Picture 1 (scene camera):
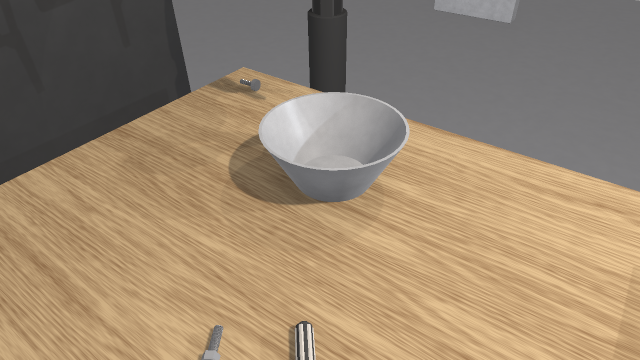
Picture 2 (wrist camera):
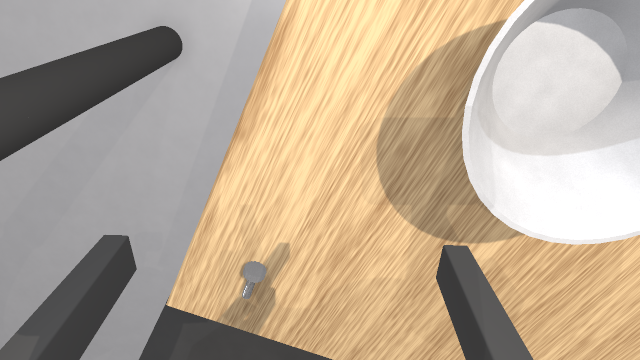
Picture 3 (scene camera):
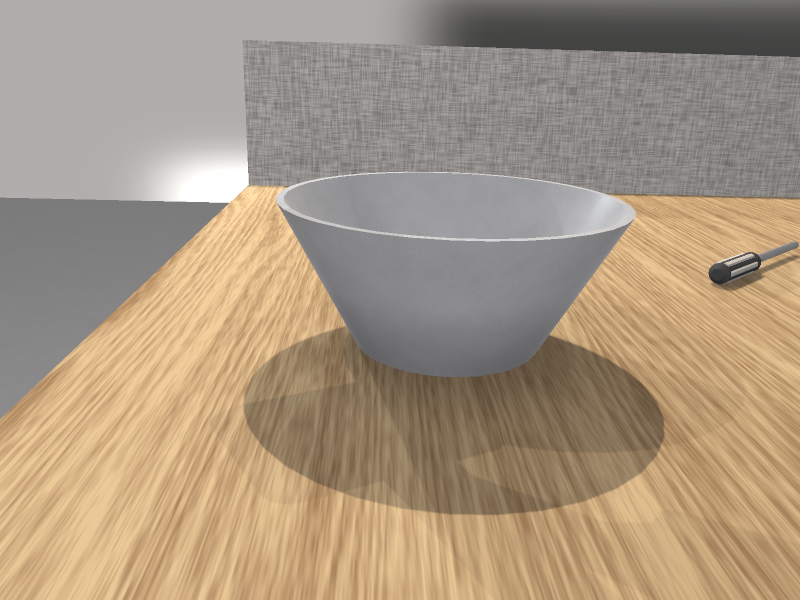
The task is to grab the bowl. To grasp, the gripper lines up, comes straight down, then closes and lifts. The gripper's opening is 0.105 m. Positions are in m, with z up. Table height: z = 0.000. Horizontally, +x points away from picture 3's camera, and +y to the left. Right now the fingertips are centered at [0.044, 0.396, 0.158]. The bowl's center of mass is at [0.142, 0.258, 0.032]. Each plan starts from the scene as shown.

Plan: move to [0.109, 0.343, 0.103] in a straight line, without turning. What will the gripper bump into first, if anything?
Nothing

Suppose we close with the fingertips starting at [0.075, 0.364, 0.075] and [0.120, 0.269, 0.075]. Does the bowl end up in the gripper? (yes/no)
no

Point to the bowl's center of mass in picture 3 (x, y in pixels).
[448, 278]

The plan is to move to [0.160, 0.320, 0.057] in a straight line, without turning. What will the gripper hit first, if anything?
Nothing
